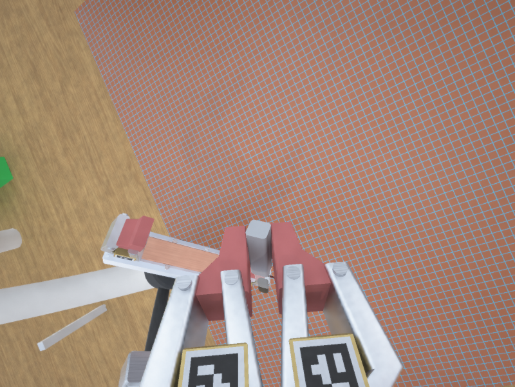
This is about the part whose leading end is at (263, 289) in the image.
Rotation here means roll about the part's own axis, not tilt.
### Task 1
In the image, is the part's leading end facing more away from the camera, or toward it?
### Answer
Away

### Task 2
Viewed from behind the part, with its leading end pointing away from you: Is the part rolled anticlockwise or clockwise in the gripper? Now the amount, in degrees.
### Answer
Clockwise, 23°

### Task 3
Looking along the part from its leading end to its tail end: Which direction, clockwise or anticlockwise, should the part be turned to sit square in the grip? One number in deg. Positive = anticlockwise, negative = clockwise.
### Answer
-23
